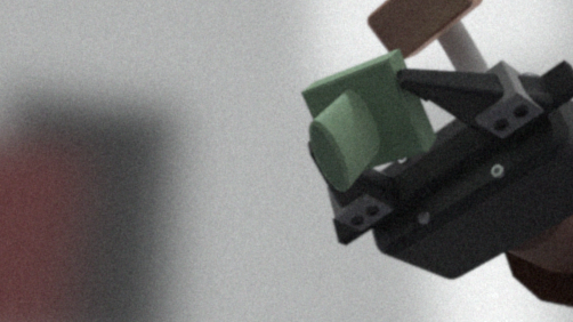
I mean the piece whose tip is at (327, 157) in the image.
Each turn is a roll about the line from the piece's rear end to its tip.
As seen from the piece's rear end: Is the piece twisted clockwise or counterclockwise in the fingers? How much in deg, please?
17° counterclockwise
